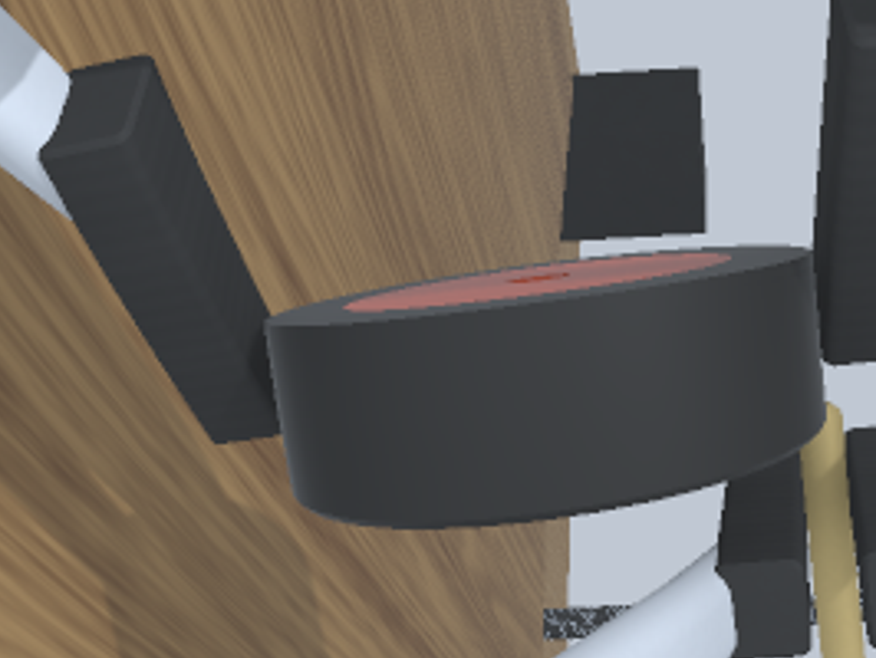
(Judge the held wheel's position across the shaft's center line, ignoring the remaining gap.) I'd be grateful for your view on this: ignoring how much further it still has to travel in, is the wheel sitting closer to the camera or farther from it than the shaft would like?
closer
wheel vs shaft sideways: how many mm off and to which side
27 mm, left
